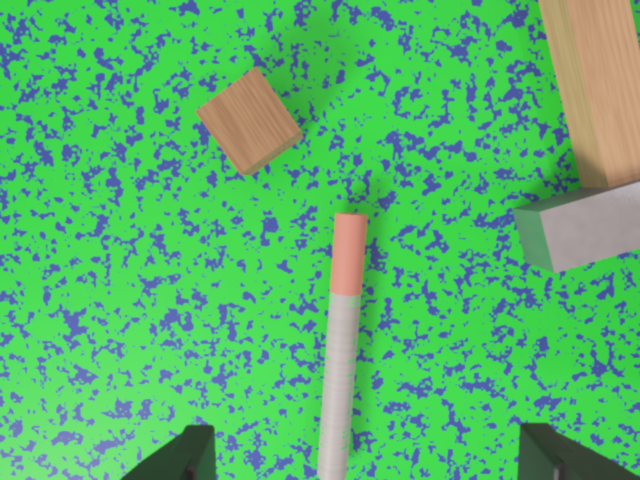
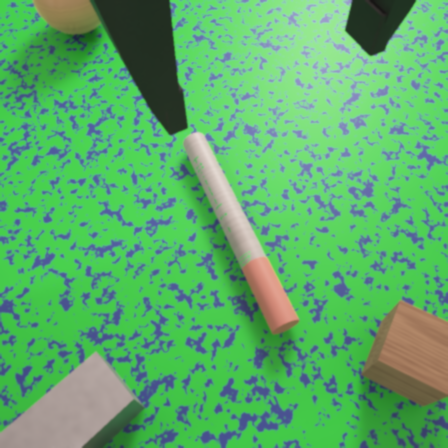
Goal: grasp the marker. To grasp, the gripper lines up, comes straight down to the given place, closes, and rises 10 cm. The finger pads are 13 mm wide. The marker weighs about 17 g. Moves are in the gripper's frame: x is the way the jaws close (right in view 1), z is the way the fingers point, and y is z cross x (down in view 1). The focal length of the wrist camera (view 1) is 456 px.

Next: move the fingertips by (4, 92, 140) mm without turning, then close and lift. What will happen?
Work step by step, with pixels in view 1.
Open fingertips: (286, 462) and (406, 461)
Their height above the table: 3 mm
Way in: clear.
The fingers overlap it by 13 mm from their tips.
Width at the pads: 15 mm
Once gripped, the pads press on it head-on.
Weight: about 17 g
Center of mass: (341, 347), 67 mm horizontally from the middle of where it's gripped
The pads can hold that.
Answer: It's held firmly, and lifts cleanly.

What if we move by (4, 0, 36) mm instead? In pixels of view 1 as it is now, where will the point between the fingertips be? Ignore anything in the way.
(368, 383)

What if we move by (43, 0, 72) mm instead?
(461, 341)

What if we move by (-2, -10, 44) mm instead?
(344, 343)
